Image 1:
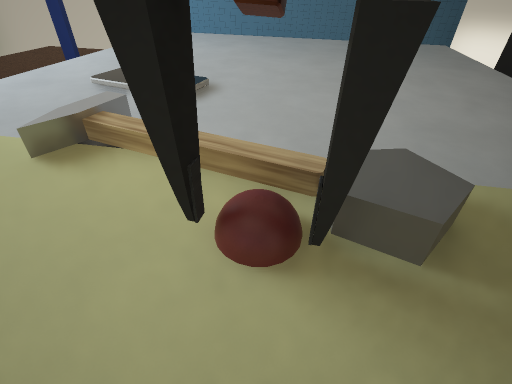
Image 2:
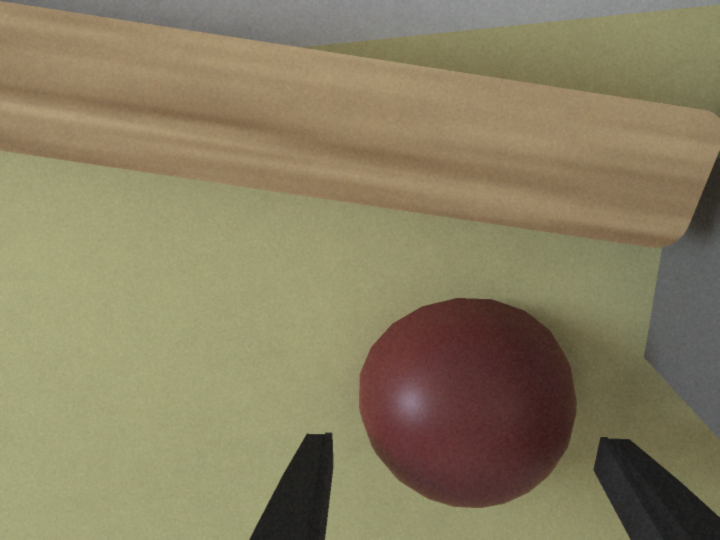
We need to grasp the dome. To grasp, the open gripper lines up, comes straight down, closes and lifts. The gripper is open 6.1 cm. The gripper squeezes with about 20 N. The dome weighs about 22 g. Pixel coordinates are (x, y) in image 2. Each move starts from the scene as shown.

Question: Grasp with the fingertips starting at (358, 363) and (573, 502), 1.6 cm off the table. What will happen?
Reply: It slips out of the fingers as they lift.

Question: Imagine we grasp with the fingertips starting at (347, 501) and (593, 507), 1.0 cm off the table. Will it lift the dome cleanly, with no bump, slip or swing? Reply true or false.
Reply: false
